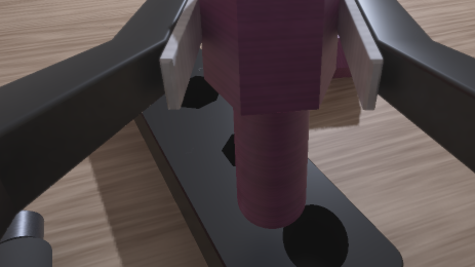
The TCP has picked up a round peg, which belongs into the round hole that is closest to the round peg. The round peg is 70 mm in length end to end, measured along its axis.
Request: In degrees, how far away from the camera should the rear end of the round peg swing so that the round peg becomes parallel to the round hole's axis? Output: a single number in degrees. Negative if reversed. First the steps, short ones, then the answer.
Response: If it were straight, the round peg would be seen about 33° from end-on
It's seen about 40° from end-on
Its rear end leans 40 - 33 = 7° further from the camera, so its bottom points nearer to the camera
Answer: -7
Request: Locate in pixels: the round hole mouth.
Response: (315, 237)
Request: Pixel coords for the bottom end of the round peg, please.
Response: (271, 194)
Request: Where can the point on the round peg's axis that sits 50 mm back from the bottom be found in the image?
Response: (271, 34)
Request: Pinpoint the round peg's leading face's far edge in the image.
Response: (275, 166)
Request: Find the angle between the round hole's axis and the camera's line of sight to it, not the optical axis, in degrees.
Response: 29°
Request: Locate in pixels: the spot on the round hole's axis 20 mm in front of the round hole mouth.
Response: (319, 194)
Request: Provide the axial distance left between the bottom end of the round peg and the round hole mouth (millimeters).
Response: 17.6 mm
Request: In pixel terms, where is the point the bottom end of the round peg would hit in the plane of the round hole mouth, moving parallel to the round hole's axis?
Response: (271, 232)
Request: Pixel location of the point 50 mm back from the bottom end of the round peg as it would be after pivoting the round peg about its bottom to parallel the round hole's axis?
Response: (271, 47)
